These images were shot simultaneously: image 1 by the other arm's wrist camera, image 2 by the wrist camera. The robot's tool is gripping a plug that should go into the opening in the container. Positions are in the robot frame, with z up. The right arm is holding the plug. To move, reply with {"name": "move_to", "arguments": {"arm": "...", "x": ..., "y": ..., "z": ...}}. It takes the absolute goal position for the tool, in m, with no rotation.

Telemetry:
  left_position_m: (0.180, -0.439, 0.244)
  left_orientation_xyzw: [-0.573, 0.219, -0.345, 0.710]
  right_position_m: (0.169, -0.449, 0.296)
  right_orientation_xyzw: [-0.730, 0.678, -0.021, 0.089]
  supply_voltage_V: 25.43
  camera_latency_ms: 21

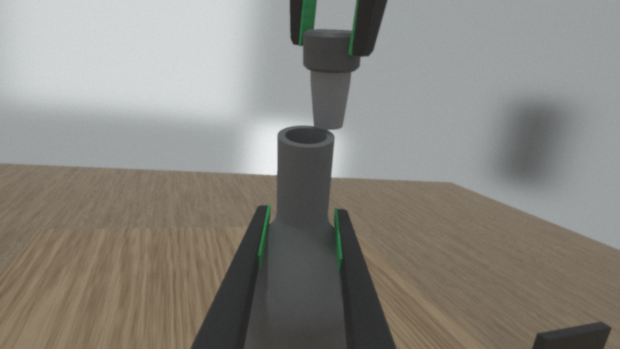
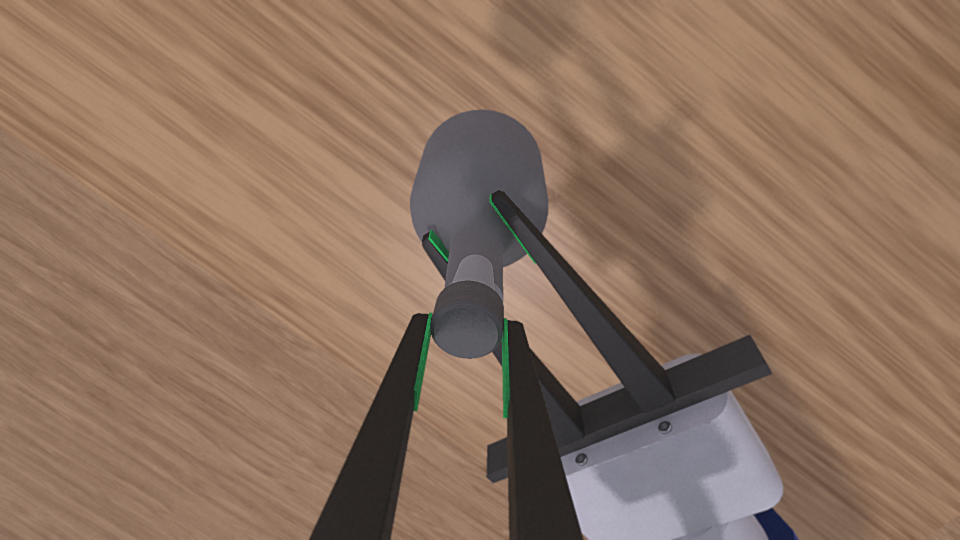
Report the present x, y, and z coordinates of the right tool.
(0.169, -0.449, 0.296)
